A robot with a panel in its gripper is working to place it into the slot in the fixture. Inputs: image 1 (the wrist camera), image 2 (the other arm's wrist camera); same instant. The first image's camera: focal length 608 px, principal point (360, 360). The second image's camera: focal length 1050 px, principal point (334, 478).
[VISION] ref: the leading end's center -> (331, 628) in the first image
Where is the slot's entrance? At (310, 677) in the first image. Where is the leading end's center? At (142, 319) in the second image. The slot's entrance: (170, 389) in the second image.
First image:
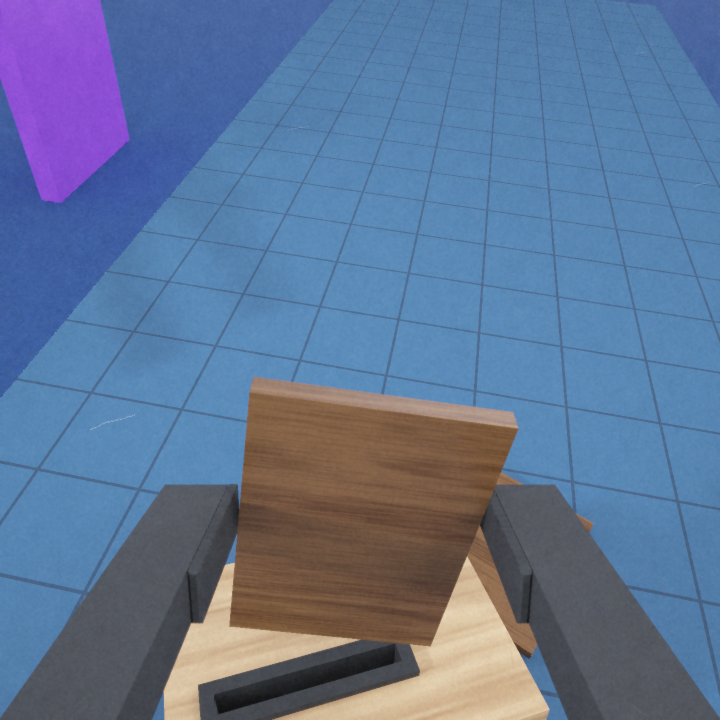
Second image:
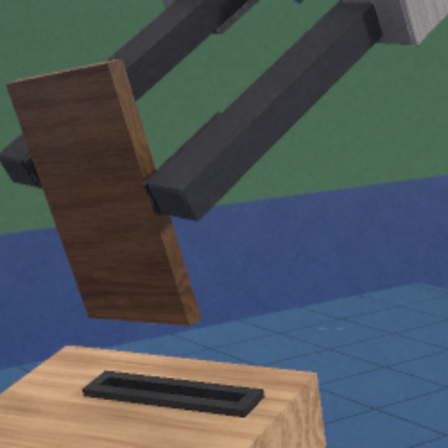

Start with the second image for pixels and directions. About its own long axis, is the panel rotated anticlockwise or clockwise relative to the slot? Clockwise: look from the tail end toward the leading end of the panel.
clockwise
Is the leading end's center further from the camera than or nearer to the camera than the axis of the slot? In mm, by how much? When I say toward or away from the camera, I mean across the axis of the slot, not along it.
5.0 mm further
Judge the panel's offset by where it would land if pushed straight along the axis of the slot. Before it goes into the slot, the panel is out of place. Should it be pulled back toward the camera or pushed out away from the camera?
Pulled back
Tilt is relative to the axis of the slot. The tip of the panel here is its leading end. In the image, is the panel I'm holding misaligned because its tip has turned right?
Yes
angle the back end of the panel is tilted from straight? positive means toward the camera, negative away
-7°
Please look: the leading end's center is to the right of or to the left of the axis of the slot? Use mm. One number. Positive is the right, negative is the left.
-3.9
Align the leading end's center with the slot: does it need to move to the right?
yes
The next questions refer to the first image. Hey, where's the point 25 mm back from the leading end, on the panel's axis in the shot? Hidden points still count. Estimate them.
(347, 564)
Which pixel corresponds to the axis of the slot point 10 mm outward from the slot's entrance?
(308, 657)
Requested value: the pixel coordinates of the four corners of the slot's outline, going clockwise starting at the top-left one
(213, 694), (395, 643), (402, 661), (215, 715)
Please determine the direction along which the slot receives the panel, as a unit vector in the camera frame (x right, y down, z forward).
[-0.01, 0.83, 0.56]
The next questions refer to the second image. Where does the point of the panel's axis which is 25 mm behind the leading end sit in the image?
(116, 240)
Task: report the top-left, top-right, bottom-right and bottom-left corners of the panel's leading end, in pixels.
(88, 318), (100, 312), (201, 319), (189, 326)
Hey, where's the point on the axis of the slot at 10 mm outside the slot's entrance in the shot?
(164, 360)
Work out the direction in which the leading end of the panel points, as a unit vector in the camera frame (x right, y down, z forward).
[0.23, 0.87, 0.44]
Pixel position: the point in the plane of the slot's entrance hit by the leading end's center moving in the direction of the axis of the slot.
(157, 384)
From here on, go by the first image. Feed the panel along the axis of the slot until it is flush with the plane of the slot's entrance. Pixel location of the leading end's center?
(333, 676)
